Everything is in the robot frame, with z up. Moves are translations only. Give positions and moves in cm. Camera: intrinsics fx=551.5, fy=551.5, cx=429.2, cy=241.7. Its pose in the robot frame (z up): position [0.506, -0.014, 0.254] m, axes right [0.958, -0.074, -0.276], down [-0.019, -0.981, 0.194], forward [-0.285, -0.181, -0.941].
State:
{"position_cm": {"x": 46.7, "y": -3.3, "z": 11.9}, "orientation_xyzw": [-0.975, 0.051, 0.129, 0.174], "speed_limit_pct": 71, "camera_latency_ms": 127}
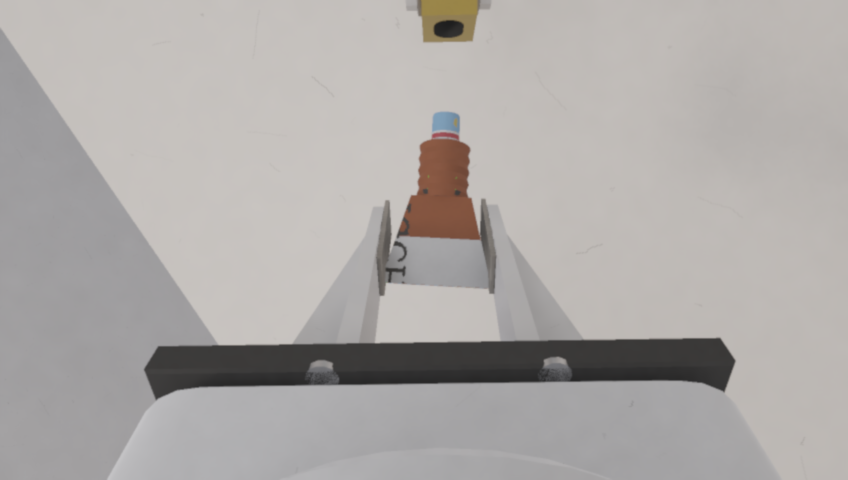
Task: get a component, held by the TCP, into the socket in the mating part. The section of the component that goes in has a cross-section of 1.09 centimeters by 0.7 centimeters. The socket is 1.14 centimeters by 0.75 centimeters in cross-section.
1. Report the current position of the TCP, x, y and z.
{"x": 46.7, "y": -3.3, "z": 11.9}

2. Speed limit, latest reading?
71%
